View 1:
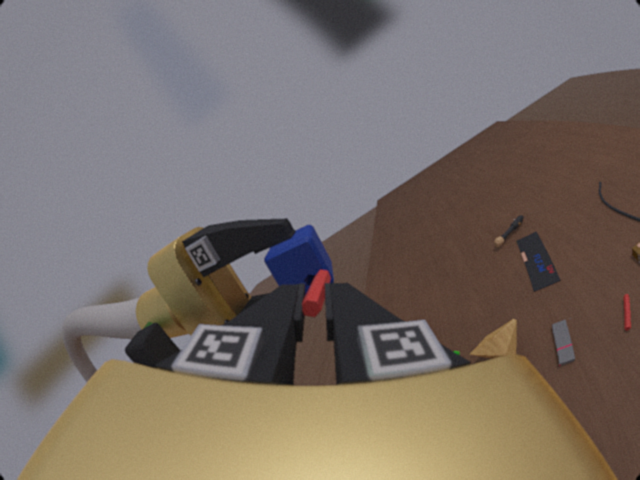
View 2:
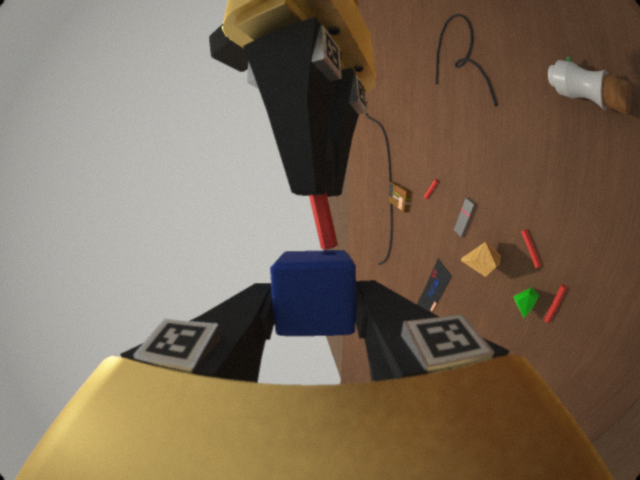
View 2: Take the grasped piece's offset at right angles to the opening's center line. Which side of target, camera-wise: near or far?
Far.
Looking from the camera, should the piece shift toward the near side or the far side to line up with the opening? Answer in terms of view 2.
Near side
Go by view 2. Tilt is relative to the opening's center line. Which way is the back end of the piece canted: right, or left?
It's canted left.
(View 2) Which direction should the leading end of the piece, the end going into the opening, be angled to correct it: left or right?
left
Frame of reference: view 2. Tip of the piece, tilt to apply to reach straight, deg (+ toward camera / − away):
3°
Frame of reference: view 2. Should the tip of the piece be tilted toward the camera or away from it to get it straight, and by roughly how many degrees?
Toward the camera, 3°
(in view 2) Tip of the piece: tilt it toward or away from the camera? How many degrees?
Toward, 3°
